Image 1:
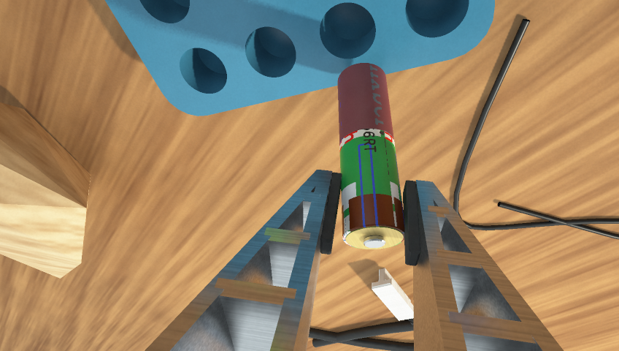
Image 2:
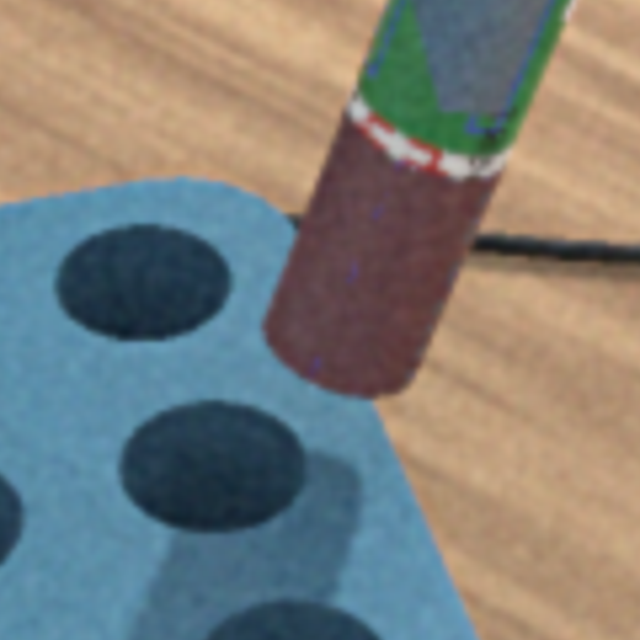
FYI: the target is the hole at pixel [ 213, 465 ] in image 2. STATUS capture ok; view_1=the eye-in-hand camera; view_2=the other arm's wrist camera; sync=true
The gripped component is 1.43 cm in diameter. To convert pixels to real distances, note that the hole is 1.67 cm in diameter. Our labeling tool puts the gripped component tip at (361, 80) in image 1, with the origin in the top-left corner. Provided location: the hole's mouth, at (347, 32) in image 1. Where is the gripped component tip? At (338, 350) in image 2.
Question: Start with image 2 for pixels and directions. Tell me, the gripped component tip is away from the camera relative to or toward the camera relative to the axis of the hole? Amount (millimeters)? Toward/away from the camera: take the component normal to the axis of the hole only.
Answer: Away, 5.2 mm
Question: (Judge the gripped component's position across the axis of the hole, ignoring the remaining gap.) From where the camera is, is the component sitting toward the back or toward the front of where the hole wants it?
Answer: back
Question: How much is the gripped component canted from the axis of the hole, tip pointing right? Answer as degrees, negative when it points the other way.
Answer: -18
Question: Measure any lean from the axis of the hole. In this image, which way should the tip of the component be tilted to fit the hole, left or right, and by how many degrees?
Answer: Right, 18 degrees
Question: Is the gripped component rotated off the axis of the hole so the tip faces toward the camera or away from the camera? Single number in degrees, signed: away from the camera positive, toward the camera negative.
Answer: -7
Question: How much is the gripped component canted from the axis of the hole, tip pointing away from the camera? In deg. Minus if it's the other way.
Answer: -7
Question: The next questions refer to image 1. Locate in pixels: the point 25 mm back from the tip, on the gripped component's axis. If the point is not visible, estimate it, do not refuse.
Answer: (367, 149)
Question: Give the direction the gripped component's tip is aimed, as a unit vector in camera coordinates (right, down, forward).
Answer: [0.02, -0.85, 0.53]
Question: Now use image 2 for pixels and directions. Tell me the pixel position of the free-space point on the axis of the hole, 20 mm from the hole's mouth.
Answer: (210, 296)
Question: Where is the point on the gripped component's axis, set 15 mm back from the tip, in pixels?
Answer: (394, 213)
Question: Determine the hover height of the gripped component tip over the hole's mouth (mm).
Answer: 9.1 mm
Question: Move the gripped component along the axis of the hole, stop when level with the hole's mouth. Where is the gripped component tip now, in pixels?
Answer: (337, 425)
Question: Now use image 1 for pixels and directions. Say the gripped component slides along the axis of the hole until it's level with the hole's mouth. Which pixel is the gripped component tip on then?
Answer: (363, 67)
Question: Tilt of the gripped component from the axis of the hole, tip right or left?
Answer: Left
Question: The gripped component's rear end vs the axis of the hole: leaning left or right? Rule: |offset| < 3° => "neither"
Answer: Right
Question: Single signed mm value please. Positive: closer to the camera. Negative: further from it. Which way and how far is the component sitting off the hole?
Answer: -10.2
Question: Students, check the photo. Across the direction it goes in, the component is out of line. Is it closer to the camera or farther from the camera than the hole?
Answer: Farther
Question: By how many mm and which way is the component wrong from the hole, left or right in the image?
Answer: 6.6 mm right
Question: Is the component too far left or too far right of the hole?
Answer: right
